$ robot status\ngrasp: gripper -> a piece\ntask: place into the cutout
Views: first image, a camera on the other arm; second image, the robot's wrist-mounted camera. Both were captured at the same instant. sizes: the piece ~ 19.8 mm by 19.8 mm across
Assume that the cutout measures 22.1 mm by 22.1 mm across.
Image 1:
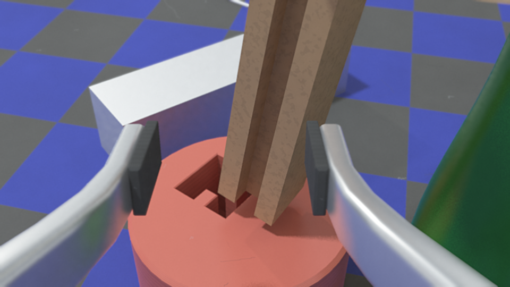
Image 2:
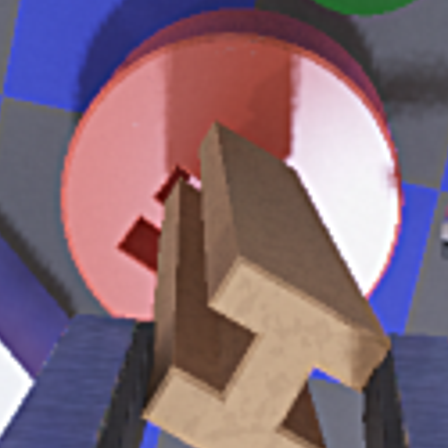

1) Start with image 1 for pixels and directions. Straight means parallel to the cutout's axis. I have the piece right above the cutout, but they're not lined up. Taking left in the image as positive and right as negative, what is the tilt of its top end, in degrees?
-7.8°
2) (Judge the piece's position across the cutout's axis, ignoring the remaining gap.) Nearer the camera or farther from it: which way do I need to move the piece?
Farther from it.
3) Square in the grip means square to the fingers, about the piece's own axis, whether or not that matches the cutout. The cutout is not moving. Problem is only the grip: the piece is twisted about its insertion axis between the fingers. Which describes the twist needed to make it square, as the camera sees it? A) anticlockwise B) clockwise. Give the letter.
A
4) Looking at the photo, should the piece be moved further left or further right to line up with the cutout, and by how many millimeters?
Further left, 13.0 mm
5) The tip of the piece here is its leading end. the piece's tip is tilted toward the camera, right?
no
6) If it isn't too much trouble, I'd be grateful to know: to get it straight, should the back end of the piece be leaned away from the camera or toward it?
Away
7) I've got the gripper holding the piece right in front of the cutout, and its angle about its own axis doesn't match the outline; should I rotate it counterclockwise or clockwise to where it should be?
Rotate it 4.5° clockwise.
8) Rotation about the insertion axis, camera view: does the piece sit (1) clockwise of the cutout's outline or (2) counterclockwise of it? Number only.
2
